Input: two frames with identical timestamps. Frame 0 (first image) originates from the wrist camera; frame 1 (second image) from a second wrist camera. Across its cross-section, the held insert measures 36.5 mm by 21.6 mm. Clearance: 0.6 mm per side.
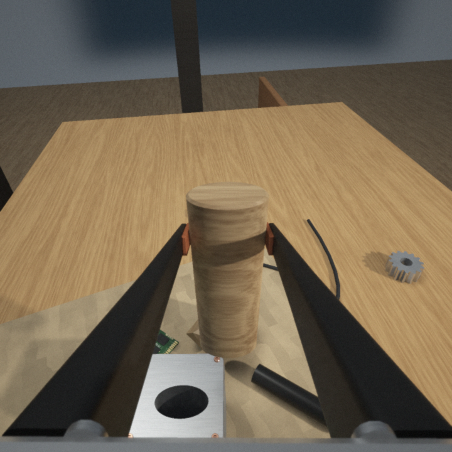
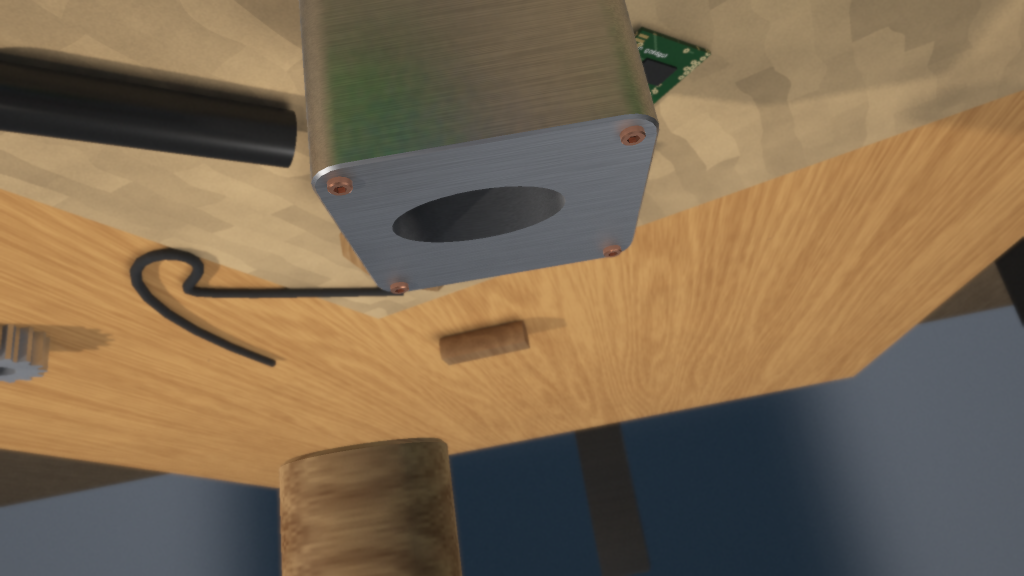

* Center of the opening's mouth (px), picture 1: (181, 401)
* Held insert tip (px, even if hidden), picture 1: (228, 343)
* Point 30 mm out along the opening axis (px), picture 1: (176, 379)
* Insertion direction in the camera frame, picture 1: [0.03, 0.78, 0.62]
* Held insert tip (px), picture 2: (363, 451)
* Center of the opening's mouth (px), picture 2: (479, 215)
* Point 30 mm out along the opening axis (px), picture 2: (500, 348)
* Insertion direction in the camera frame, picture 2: [-0.16, -0.92, 0.36]
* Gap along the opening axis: 4.2 cm
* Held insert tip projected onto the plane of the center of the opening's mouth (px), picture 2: (348, 272)
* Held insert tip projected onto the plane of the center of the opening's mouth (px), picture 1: (229, 376)

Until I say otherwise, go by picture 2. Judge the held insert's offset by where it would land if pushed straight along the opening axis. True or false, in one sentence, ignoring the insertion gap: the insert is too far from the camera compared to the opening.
True, it is too far from the camera.

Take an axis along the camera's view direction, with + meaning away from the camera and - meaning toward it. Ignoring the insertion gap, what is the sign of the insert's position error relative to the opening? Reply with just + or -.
+

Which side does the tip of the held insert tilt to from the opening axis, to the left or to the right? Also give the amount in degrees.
1 degree right

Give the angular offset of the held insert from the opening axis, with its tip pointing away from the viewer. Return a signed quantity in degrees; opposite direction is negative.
0
